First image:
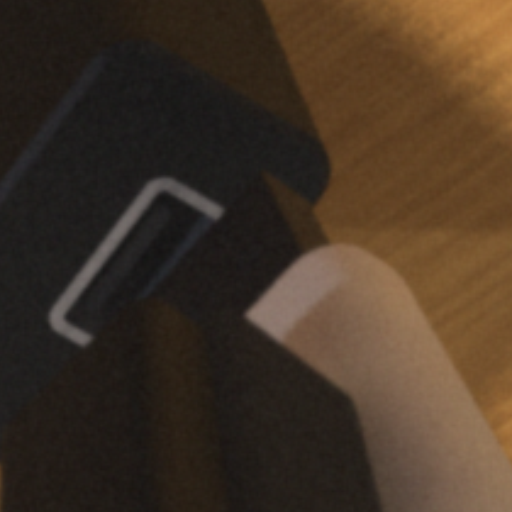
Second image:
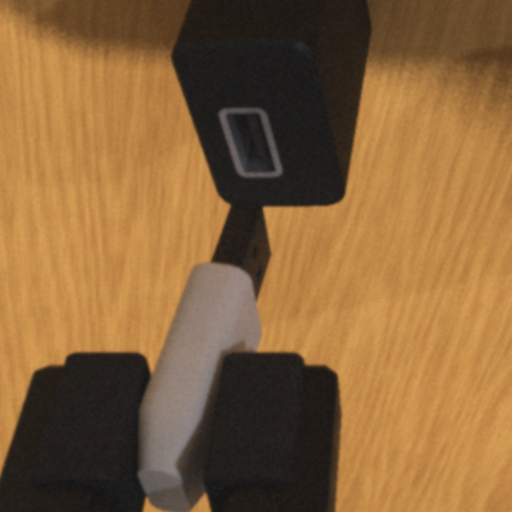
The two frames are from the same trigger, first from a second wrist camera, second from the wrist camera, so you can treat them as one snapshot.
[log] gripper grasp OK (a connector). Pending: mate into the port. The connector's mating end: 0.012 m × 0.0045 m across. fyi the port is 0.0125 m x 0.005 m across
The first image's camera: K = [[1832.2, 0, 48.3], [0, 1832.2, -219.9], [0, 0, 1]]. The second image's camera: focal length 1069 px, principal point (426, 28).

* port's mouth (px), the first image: (139, 270)
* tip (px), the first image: (225, 250)
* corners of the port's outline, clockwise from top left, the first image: (161, 187), (219, 220), (117, 350), (60, 318)
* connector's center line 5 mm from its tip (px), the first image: (244, 295)
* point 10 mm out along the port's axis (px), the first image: (156, 354)
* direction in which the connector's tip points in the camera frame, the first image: [-0.16, -0.32, 0.93]
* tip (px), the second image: (252, 227)
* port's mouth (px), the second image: (251, 143)
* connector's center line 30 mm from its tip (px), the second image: (186, 425)
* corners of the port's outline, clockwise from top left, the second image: (224, 113), (259, 112), (276, 172), (243, 172)
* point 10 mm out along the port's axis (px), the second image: (237, 196)
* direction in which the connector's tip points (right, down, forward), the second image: [0.15, -0.68, 0.72]
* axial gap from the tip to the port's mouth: 9 mm
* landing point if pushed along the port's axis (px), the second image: (263, 181)
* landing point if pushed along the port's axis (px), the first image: (205, 182)

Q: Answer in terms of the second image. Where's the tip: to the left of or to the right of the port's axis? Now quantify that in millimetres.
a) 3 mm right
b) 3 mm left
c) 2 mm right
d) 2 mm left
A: a

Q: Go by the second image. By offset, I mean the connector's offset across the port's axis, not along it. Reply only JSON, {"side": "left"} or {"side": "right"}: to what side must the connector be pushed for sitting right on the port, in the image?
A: {"side": "left"}

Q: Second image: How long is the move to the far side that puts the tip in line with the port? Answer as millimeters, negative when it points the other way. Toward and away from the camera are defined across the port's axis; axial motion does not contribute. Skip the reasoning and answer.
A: -8

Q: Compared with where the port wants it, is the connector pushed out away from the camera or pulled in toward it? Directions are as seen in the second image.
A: Pushed out

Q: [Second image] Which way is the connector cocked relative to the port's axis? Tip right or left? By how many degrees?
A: right, 4°

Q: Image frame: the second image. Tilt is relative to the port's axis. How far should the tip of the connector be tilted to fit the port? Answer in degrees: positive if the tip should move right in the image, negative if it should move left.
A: -4°

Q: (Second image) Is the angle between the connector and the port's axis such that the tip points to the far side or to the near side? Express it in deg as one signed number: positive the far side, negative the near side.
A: -3
